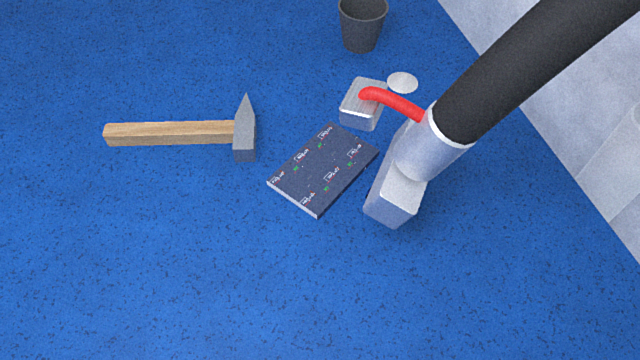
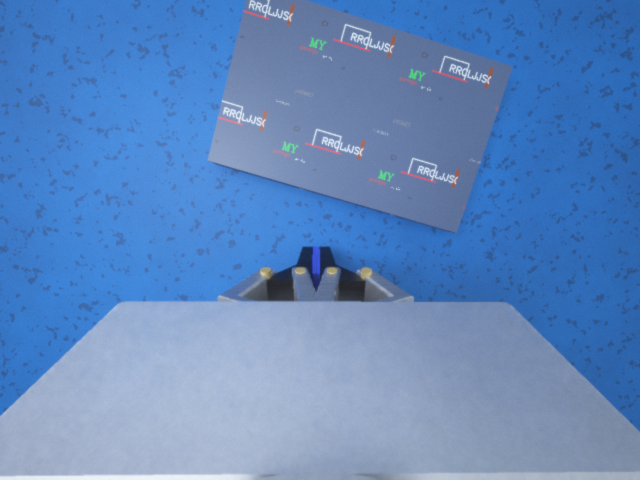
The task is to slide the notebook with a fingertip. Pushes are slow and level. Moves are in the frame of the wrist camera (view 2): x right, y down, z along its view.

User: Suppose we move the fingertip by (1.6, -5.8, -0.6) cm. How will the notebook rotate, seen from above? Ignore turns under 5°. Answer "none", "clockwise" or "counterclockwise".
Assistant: none

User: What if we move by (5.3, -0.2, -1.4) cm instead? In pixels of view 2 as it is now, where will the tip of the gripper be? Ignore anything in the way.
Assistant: (421, 264)

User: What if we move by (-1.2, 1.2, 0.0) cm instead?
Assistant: (294, 286)
